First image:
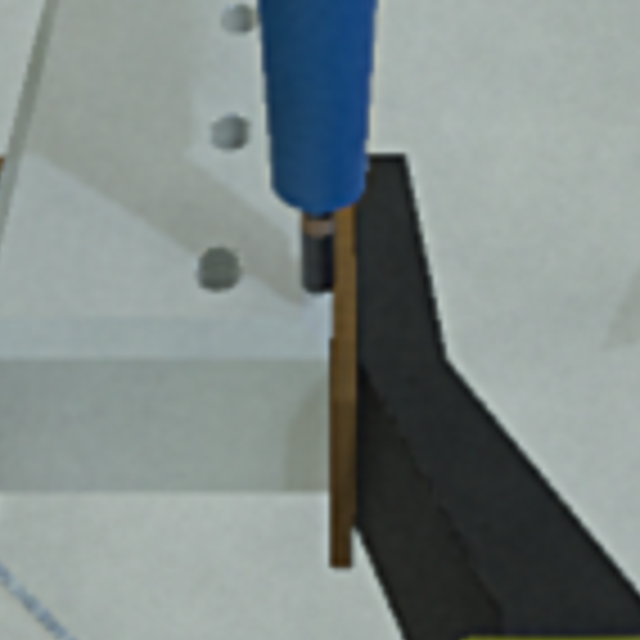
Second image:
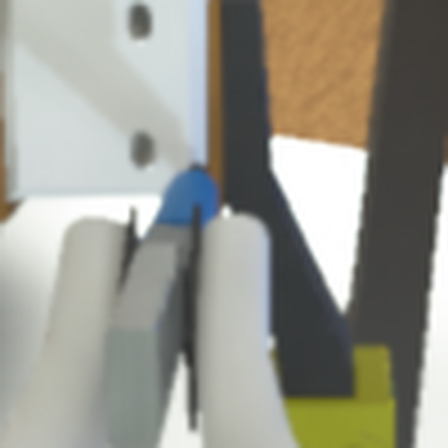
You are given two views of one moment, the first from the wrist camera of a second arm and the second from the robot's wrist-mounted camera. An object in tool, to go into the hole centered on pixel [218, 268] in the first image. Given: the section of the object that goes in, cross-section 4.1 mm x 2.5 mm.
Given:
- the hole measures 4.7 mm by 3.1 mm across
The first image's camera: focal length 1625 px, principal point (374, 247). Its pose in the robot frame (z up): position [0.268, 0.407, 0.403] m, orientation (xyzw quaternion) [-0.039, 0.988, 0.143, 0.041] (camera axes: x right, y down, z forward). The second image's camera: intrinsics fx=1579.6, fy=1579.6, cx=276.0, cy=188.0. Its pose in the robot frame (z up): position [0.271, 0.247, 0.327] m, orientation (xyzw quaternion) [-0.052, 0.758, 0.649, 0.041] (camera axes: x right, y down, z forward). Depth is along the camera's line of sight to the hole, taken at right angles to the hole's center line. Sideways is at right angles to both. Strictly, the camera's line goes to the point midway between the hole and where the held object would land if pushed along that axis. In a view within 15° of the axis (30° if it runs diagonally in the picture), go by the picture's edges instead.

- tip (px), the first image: (318, 276)
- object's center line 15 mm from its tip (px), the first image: (317, 98)
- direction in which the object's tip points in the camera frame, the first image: [-0.02, 0.76, 0.65]
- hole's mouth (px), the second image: (142, 150)
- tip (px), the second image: (197, 177)
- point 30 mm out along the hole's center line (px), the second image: (110, 217)
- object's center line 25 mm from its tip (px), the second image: (179, 236)
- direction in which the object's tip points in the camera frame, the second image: [0.03, -0.26, 0.96]
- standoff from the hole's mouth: 0.002 m
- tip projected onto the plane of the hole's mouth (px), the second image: (198, 173)
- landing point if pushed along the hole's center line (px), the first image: (318, 297)
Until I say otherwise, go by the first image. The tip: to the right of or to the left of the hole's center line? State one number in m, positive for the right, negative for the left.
0.007
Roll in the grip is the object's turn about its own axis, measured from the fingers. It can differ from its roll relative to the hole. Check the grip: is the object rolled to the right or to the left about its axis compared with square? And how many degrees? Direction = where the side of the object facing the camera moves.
Hard to tell from this view: probably between 6° left and 22° right. I'd look again from closer, or from another side.
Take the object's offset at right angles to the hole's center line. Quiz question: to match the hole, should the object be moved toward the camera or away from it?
Away from it
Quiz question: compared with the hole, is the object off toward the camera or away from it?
Toward it
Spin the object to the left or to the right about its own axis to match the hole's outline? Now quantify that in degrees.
Unclear from this view: probably between 12° left and 16° right. I'd look again from closer, or from another side.
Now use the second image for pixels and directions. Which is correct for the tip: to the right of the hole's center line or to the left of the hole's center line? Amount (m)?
right, 0.008 m
